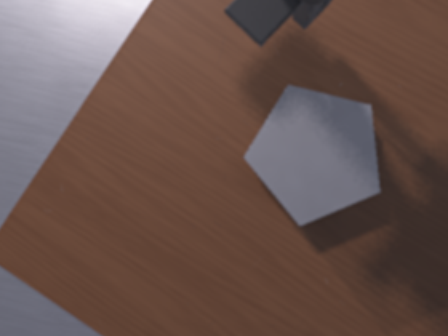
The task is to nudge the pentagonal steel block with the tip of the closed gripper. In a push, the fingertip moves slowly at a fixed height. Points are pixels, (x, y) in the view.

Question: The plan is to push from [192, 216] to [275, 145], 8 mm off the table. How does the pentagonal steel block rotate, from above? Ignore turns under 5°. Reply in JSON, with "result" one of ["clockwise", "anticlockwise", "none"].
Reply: {"result": "clockwise"}
